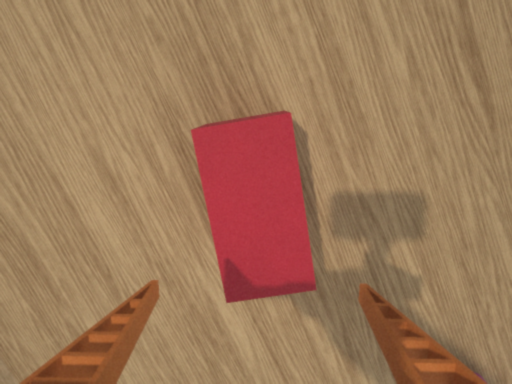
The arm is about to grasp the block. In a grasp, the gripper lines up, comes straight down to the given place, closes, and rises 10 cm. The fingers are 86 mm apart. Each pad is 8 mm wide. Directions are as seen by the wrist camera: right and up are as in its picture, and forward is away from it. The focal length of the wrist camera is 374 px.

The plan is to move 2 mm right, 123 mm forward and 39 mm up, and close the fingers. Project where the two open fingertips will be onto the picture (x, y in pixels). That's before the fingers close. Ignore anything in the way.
(204, 195) and (317, 197)

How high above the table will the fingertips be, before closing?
27 mm

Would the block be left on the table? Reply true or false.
false

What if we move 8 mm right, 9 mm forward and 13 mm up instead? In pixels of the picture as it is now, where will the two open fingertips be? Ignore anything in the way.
(182, 253) and (371, 256)

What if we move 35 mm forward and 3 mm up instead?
(176, 265) and (340, 267)

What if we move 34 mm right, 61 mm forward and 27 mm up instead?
(242, 216) and (387, 218)
